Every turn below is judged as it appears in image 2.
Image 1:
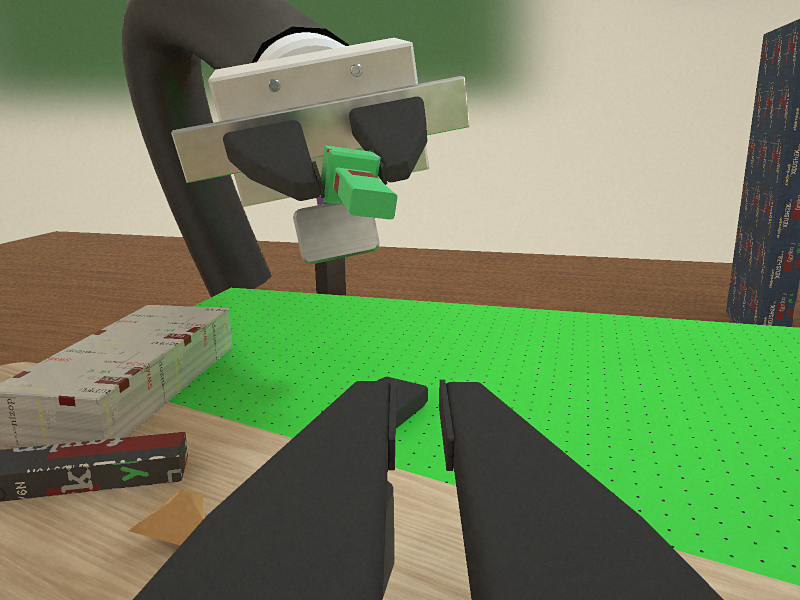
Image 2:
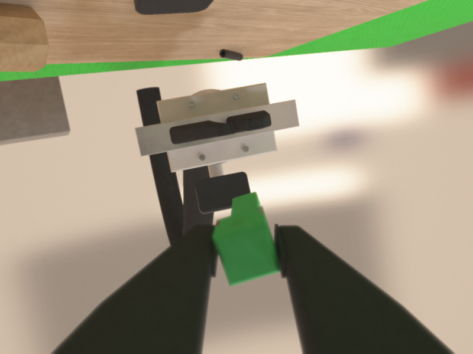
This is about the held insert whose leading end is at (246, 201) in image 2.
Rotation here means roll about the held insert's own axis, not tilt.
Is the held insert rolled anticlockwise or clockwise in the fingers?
anticlockwise

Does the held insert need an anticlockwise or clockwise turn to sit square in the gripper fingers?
clockwise
